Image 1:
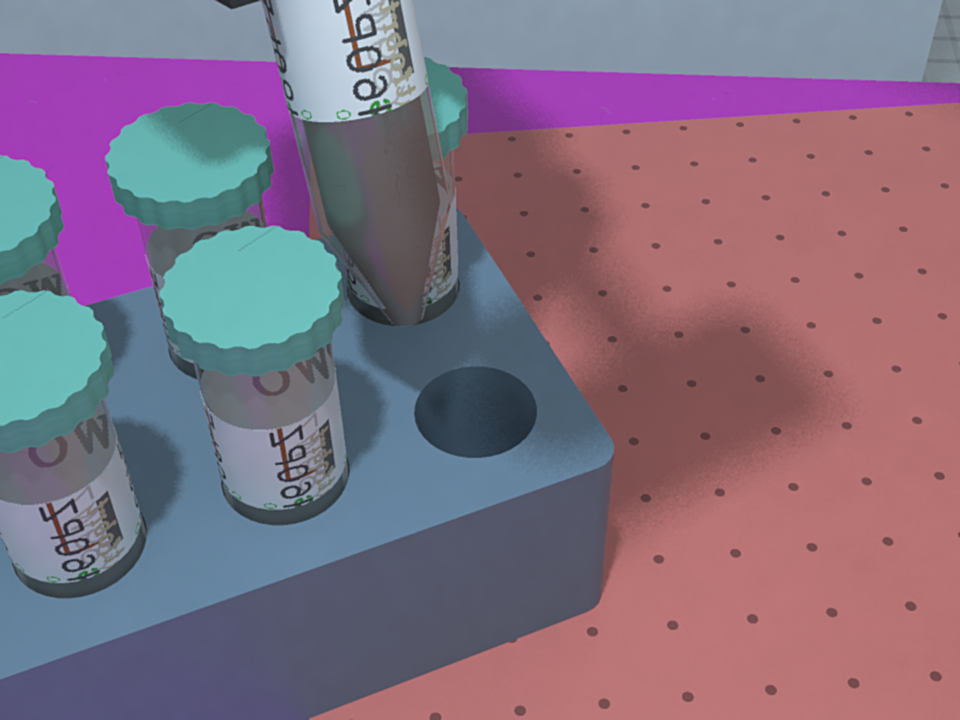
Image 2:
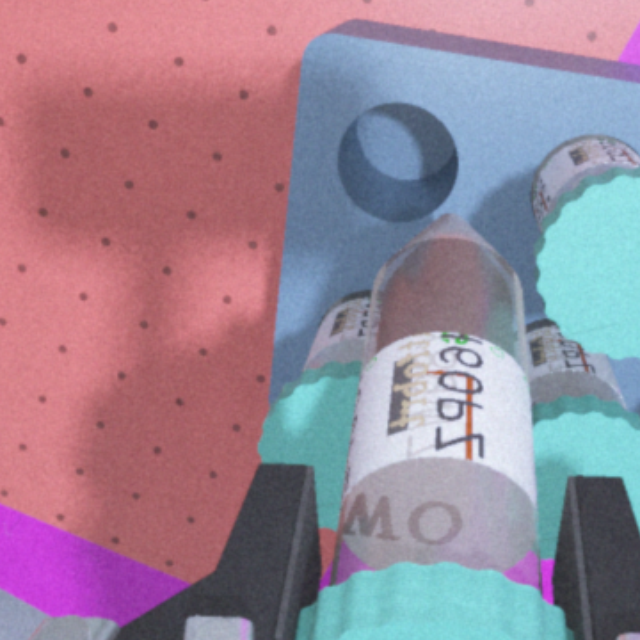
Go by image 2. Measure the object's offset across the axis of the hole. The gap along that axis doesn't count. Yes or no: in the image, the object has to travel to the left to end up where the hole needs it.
Yes
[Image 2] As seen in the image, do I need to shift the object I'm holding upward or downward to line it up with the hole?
upward
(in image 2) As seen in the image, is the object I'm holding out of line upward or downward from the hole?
downward
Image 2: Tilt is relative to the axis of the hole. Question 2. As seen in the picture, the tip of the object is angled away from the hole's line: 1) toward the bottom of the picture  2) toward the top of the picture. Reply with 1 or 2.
2
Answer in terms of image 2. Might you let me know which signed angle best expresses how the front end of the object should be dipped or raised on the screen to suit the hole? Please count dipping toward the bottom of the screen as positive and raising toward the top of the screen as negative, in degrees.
+17°
